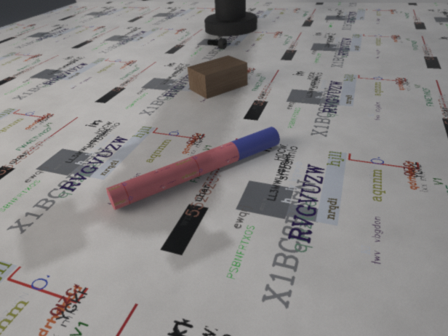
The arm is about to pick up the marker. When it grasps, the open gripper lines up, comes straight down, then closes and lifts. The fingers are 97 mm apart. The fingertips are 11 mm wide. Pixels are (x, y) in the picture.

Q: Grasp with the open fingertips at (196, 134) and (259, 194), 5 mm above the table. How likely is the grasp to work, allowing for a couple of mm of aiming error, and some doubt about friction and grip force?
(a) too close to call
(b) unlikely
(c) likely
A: c
